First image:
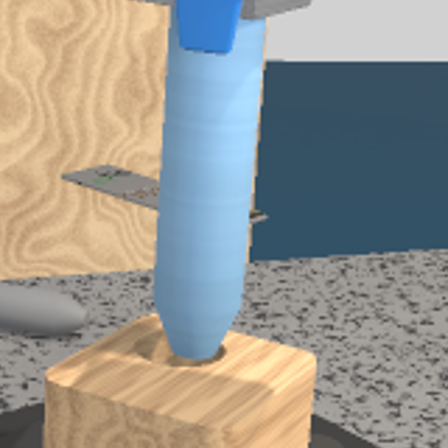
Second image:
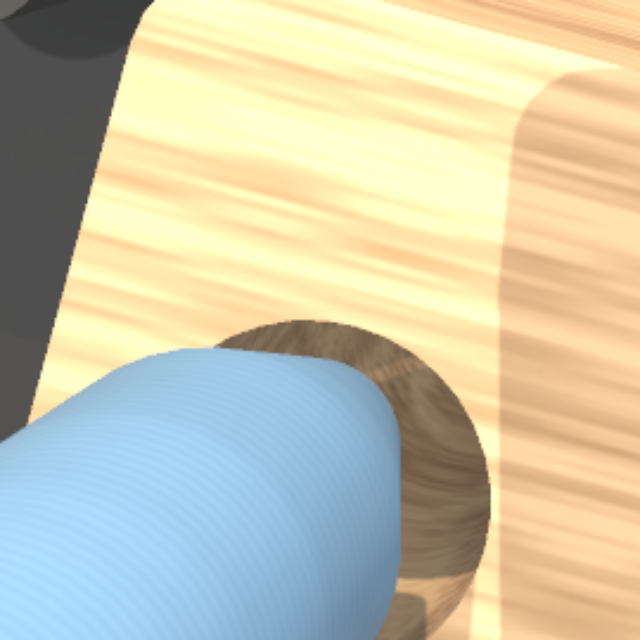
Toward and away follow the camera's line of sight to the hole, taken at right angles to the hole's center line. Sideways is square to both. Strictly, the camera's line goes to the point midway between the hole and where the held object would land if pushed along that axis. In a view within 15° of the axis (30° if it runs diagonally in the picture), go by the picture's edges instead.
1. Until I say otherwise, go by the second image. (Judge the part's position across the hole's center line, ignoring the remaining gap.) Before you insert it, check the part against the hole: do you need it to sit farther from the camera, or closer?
Farther
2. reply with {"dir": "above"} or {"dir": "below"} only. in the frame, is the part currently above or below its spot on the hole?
{"dir": "above"}
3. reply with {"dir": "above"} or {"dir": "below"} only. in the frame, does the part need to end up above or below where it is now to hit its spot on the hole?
{"dir": "below"}
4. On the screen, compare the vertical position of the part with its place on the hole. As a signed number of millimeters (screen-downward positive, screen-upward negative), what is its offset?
-2 mm
